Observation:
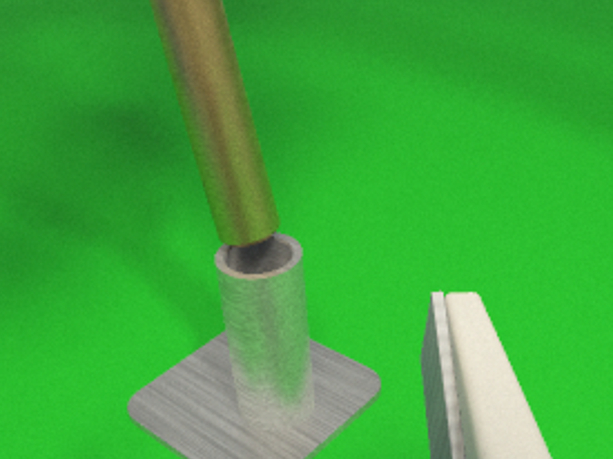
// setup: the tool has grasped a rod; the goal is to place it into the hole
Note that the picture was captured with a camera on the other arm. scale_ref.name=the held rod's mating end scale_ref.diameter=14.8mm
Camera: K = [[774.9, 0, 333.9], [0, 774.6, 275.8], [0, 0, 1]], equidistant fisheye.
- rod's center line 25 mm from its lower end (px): (222, 134)

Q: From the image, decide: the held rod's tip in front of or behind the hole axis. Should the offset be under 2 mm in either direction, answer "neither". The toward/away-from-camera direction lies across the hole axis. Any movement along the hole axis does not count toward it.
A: behind

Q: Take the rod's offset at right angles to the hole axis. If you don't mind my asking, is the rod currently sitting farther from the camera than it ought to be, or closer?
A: farther
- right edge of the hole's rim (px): (291, 250)
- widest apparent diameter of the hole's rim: 66 px
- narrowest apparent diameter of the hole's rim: 35 px
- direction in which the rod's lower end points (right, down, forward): [0.21, 0.86, 0.46]
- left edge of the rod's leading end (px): (225, 241)
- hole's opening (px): (258, 254)
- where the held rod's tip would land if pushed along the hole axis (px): (251, 243)
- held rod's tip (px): (250, 234)
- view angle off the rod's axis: 67°
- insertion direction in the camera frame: [0.05, 0.83, 0.56]

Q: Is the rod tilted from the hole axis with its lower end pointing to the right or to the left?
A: right

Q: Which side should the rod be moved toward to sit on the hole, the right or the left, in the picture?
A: right

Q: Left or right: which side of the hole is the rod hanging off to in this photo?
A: left

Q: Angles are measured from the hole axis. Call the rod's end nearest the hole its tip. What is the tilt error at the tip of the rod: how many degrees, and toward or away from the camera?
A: 7° toward the camera

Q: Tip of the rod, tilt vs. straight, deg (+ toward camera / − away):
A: 7°
